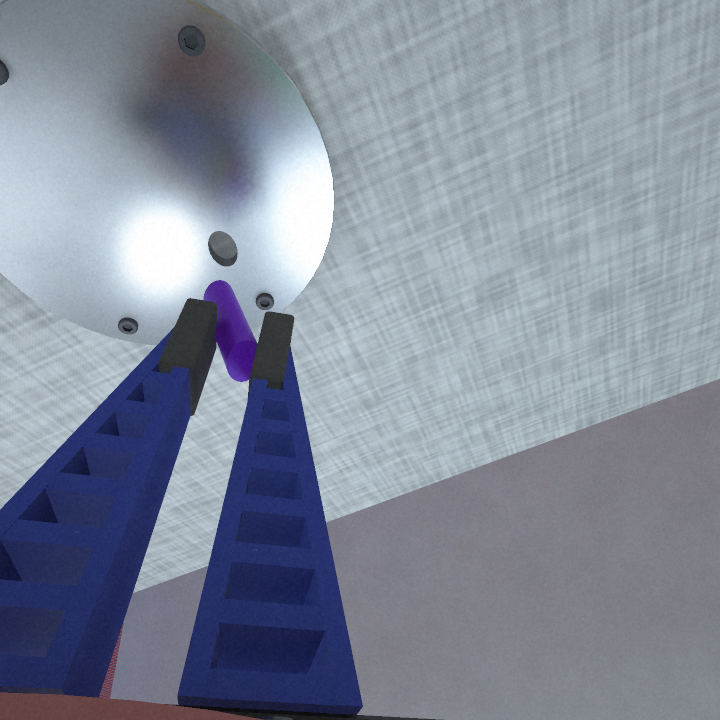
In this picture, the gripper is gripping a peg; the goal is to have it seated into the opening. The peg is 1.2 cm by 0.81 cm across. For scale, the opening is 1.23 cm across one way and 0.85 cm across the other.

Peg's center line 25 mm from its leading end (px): (242, 355)
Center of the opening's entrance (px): (223, 249)
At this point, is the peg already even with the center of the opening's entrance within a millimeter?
No
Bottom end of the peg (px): (218, 299)
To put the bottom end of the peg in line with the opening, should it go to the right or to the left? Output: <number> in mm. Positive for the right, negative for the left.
0
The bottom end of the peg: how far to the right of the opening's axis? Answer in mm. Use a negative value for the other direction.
0
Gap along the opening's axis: 28 mm
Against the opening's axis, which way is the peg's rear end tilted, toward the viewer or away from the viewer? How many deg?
Toward, 3.8°
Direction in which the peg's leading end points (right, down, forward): [-0.41, -0.60, 0.68]
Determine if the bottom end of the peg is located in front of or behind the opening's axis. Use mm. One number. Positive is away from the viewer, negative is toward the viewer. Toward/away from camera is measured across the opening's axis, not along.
0
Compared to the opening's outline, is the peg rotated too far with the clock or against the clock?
with
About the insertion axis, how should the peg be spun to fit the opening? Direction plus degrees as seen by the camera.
CCW 17.6°
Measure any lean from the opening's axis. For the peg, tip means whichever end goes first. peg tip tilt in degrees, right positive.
-14.3
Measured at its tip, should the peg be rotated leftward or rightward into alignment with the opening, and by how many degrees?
Rightward, 14.3°
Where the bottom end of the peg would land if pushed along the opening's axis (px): (223, 249)
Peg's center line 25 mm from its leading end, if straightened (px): (213, 361)
